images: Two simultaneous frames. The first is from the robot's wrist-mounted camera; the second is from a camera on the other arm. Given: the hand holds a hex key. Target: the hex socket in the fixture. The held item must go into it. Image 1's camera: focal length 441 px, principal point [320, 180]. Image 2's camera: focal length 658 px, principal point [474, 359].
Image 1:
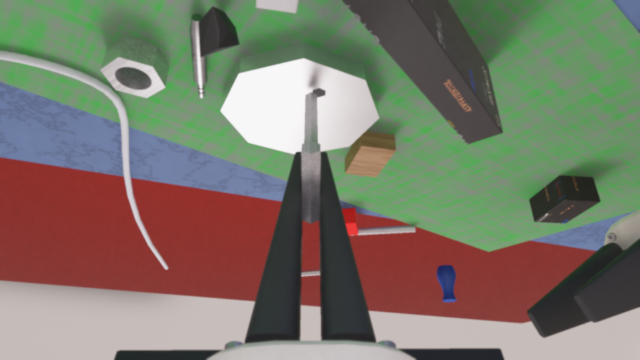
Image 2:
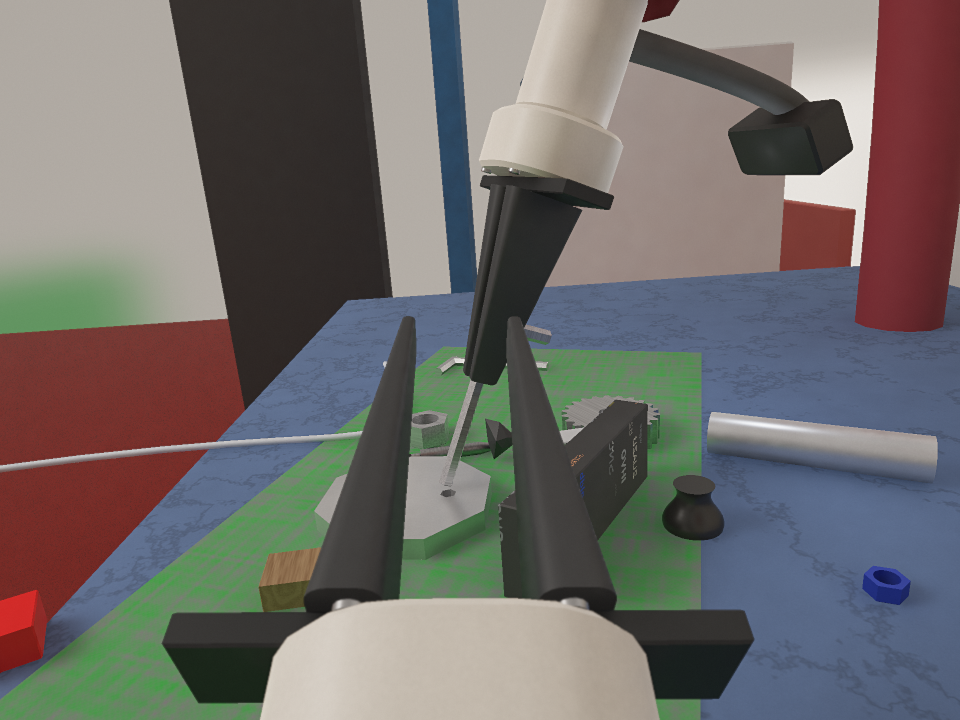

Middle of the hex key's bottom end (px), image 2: [445, 483]
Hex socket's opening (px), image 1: [319, 92]

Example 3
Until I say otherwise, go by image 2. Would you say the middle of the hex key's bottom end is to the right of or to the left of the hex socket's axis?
Left

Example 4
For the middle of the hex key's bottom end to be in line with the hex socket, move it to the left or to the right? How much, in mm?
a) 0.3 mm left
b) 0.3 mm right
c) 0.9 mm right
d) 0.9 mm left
c
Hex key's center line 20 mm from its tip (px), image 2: [457, 446]
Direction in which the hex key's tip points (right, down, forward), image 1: [-0.01, -0.65, 0.76]
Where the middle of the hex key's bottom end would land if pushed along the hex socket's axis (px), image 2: [446, 489]

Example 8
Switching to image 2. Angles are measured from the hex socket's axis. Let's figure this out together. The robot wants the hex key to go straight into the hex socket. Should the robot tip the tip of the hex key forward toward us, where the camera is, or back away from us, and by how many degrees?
Back away from us, 5 degrees.

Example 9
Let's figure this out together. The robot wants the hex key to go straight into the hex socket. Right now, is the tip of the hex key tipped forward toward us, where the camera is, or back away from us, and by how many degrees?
Forward toward us, 5 degrees.
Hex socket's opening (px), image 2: [448, 493]

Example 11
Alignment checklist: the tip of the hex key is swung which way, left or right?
left
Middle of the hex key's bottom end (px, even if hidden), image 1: [311, 97]
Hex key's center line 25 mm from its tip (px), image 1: [311, 124]
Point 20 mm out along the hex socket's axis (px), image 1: [318, 124]
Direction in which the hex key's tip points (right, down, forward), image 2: [-0.29, 0.94, 0.17]

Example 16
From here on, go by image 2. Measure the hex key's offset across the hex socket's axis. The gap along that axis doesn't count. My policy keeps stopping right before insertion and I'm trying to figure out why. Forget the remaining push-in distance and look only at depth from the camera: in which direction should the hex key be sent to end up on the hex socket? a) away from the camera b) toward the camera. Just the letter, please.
b

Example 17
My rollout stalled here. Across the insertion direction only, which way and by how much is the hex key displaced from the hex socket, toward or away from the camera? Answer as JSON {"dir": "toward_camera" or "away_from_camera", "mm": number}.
{"dir": "away_from_camera", "mm": 3.9}
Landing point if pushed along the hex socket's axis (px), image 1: [311, 92]
